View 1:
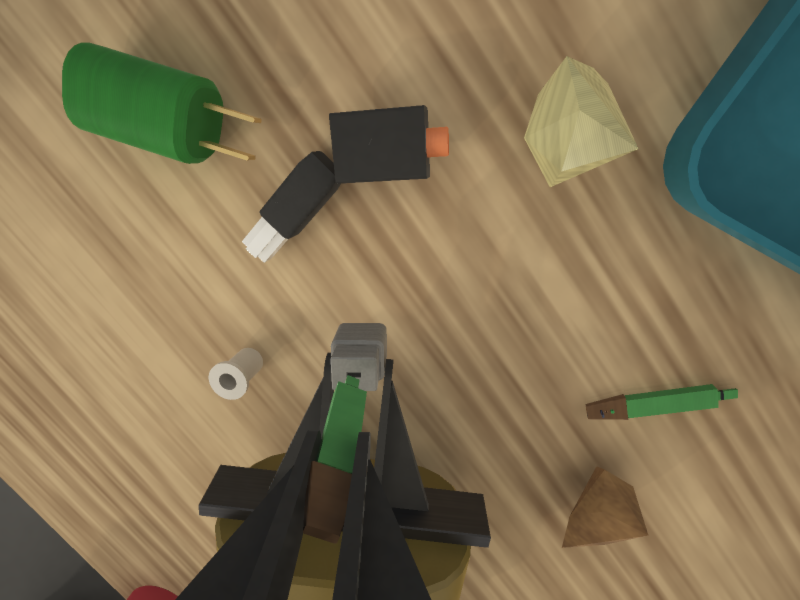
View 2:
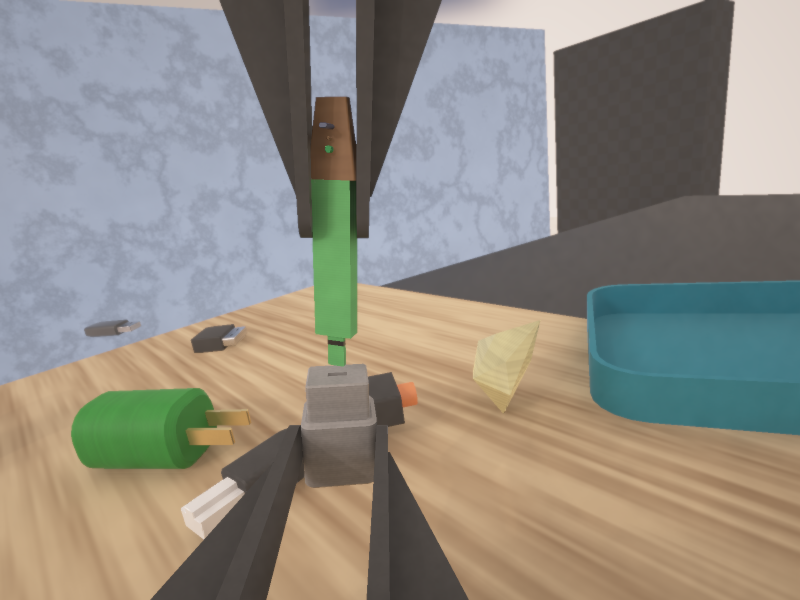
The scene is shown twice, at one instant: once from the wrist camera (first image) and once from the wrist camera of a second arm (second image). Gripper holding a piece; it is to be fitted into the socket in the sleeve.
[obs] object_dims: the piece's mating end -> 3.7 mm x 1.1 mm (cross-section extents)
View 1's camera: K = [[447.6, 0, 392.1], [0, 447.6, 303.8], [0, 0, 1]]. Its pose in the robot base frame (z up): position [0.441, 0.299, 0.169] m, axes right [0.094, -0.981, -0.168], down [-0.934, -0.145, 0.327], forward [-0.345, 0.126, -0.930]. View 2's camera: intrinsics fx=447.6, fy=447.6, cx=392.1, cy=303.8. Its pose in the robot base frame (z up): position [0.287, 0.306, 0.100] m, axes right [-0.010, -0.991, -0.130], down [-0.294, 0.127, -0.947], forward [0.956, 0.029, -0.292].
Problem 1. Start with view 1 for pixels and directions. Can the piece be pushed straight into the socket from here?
Not yet. Twist the piece 23° anticlockwise, as seen from its tail end. Then slide it straight in.
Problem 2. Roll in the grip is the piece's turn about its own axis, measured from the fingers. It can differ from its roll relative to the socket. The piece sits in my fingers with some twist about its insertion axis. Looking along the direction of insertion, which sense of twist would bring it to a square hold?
Counterclockwise
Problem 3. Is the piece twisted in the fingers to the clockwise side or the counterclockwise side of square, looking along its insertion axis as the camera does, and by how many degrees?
the clockwise side, 21 degrees
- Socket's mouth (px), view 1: (353, 374)
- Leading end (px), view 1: (353, 378)
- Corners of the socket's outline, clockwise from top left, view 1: (346, 372), (361, 372), (361, 377), (346, 377)
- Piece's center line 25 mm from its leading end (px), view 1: (342, 432)
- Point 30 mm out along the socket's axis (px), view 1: (336, 438)
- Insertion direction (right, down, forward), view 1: [0.05, -0.33, 0.94]
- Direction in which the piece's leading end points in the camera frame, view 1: [0.02, -0.34, 0.94]
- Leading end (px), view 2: (337, 364)
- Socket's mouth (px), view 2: (337, 374)
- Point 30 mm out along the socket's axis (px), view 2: (330, 237)
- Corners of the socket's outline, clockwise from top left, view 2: (327, 373), (346, 372), (347, 375), (327, 376)
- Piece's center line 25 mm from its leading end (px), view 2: (335, 251)
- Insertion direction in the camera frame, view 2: [0.01, 0.96, 0.28]
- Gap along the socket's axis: 2.3 mm
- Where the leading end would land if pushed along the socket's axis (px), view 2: (337, 374)
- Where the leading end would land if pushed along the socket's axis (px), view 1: (354, 375)
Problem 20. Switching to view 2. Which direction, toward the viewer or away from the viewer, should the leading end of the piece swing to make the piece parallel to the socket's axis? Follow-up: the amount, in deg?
1° toward
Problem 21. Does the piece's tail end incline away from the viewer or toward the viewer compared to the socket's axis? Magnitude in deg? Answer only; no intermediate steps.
1° toward
